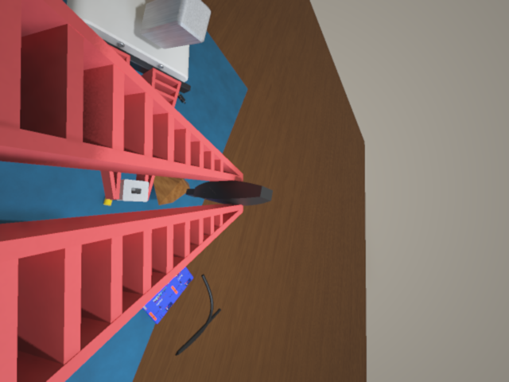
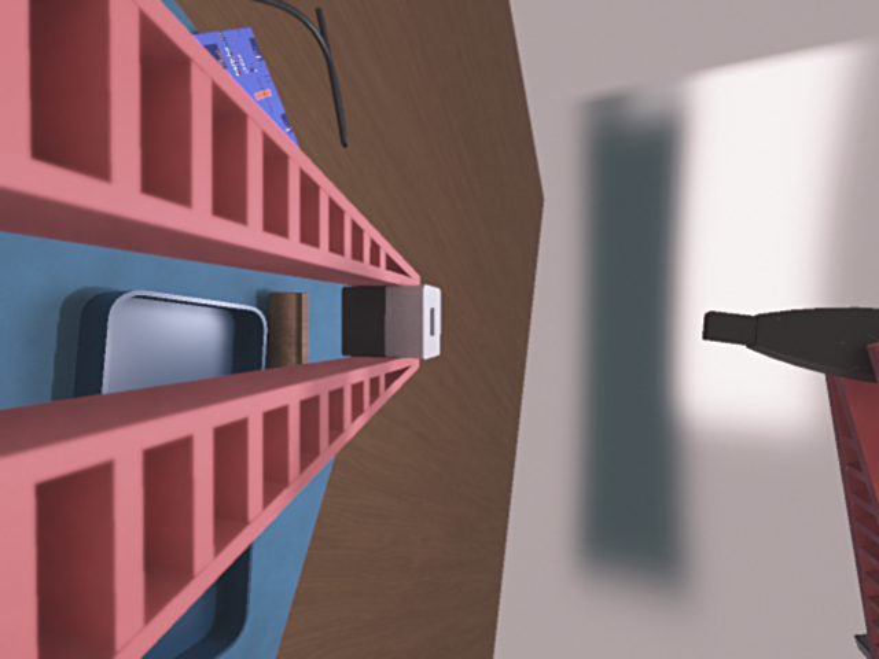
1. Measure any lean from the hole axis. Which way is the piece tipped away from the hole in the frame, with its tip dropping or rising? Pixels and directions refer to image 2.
rising
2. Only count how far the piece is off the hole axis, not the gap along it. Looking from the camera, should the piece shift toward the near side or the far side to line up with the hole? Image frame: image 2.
Near side
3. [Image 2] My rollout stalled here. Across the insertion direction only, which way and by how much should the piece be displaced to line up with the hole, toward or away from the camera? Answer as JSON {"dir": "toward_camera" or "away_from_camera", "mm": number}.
{"dir": "toward_camera", "mm": 1}
